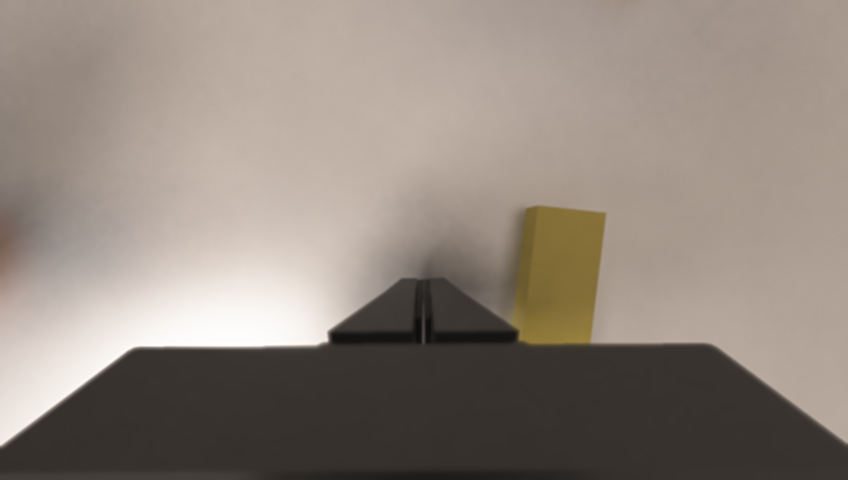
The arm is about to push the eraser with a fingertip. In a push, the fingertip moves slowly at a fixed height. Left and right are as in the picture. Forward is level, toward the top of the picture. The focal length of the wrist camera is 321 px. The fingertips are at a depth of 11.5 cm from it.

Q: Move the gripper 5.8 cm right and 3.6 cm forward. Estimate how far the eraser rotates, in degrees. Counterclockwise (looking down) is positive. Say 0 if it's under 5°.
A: -35

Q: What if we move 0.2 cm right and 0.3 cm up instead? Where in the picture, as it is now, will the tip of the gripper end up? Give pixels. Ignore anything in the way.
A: (429, 292)

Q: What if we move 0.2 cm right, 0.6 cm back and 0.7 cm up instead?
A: (427, 311)
